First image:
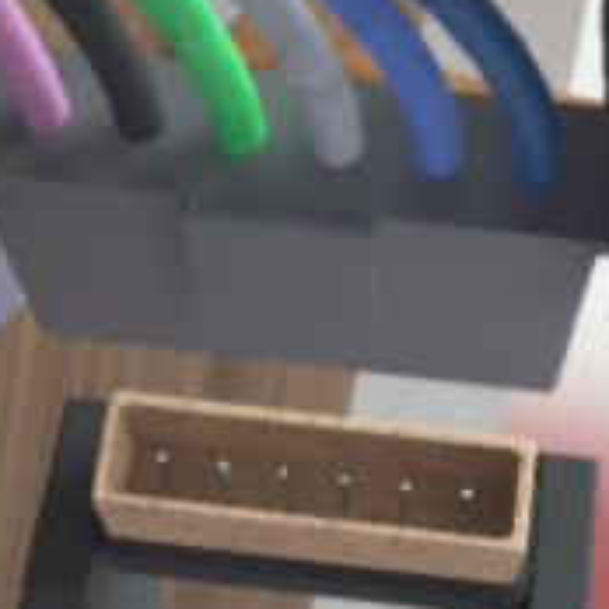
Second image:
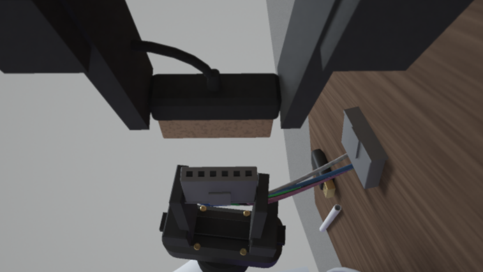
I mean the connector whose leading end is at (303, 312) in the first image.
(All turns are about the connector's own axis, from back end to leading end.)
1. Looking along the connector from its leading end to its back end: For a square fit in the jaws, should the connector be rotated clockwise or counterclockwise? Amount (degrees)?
clockwise, 7 degrees
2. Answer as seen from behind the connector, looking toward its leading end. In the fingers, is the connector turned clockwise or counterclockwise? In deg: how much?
clockwise, 7 degrees
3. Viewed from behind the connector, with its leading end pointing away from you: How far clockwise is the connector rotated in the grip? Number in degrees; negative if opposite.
+7
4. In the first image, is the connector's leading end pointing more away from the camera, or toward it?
away
